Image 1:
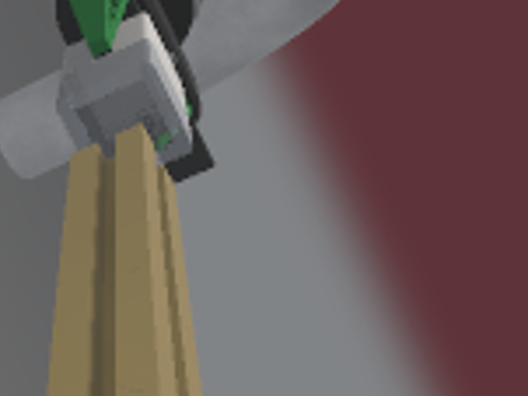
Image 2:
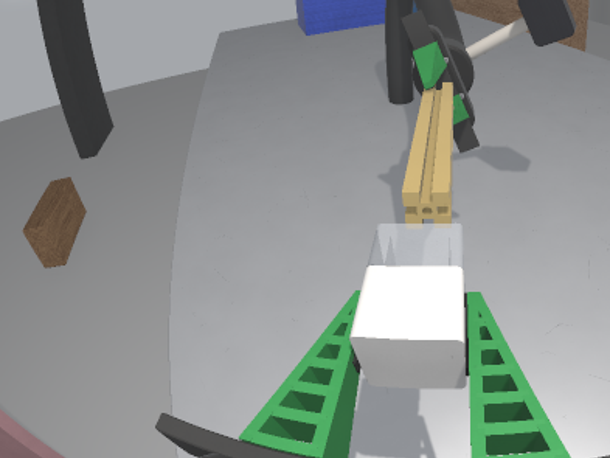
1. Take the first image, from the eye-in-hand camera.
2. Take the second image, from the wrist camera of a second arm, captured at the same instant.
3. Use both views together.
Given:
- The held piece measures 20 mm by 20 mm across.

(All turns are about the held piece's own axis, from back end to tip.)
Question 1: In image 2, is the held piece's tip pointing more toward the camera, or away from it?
Toward
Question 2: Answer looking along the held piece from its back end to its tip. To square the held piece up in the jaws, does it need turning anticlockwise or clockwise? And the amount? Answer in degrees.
21° clockwise
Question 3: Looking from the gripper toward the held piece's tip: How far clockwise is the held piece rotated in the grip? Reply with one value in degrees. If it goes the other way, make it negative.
-21
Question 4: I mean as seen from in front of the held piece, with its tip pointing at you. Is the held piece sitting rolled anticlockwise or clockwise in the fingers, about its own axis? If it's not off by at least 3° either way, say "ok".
Clockwise
